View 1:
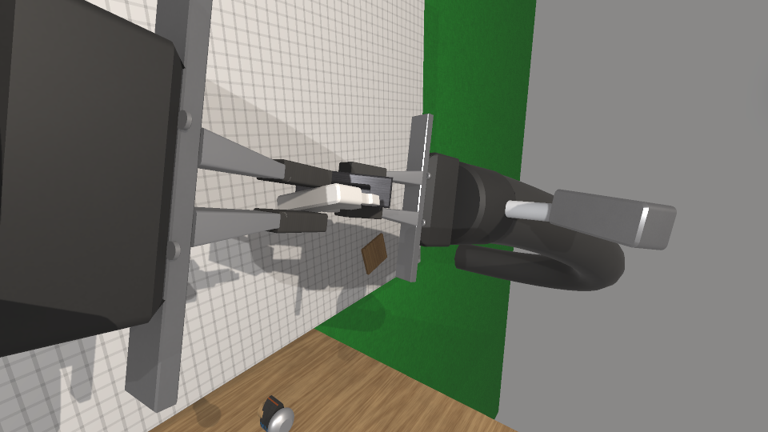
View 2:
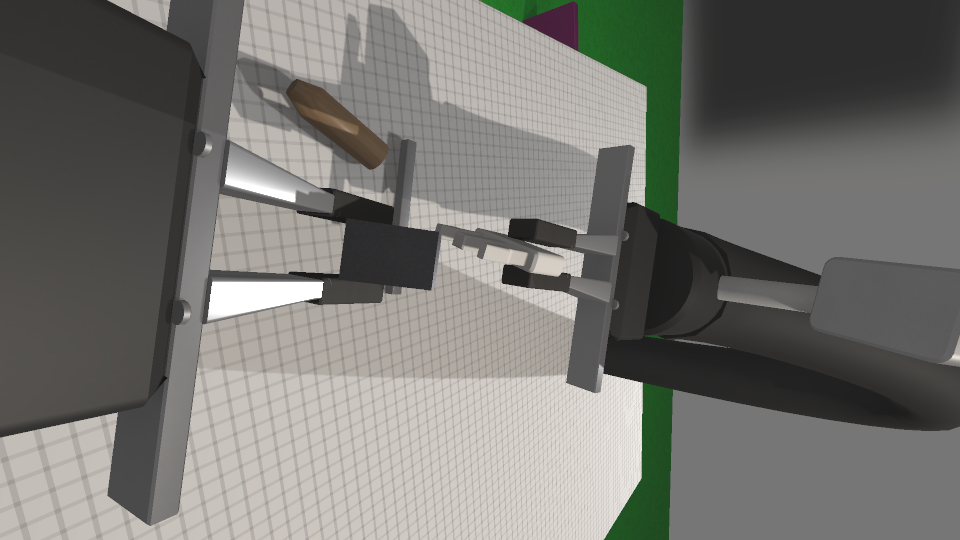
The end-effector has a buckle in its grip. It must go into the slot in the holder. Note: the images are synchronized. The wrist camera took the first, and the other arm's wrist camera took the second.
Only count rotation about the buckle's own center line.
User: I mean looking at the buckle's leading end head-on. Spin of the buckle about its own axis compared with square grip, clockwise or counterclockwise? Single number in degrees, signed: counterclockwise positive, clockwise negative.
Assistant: -13
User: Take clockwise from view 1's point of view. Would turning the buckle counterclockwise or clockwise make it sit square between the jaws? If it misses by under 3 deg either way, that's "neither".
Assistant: Clockwise
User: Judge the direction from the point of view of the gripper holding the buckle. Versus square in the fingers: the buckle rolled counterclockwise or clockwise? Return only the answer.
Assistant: Counterclockwise
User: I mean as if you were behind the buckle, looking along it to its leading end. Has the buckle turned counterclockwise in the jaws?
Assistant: Yes
